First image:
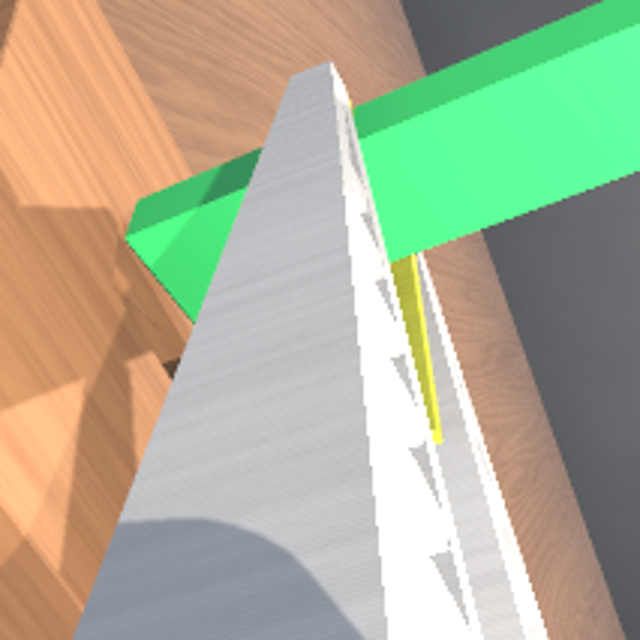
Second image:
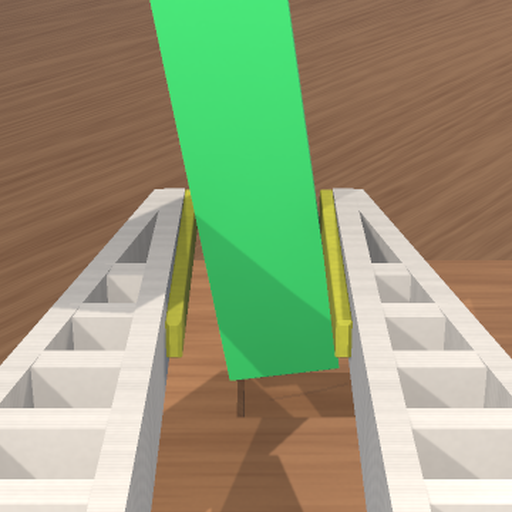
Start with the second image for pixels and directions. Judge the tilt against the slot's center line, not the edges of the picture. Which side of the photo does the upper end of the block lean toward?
The left.

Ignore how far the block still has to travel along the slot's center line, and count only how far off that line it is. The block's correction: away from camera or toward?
Toward the camera.

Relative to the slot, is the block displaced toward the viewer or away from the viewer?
Away from the viewer

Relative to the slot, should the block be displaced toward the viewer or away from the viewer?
Toward the viewer

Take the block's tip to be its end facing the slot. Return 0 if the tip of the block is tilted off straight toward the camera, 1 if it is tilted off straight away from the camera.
1

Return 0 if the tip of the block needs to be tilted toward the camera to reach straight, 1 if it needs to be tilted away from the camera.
0

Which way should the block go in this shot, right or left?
It should go right.
